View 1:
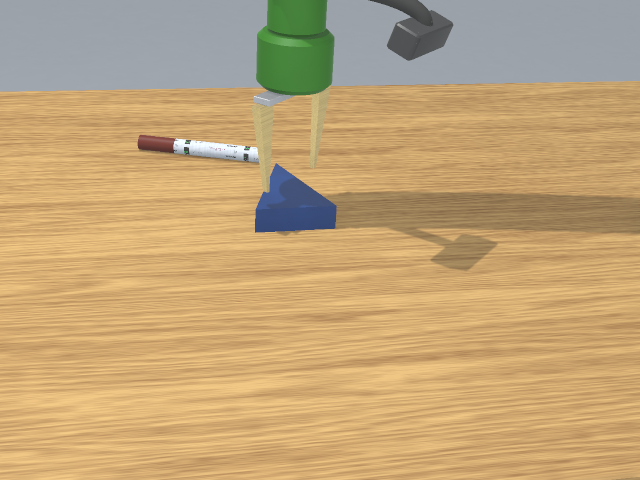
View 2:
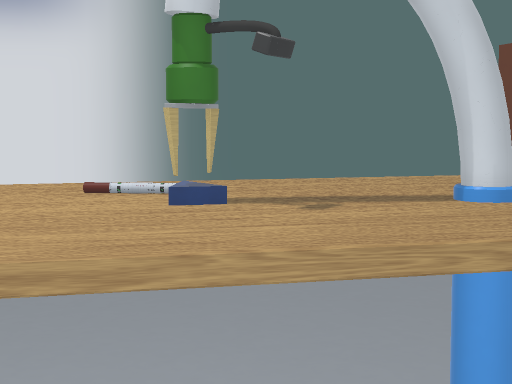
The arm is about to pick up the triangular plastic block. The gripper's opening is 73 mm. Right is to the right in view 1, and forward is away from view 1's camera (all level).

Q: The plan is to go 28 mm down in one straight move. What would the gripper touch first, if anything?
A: The triangular plastic block
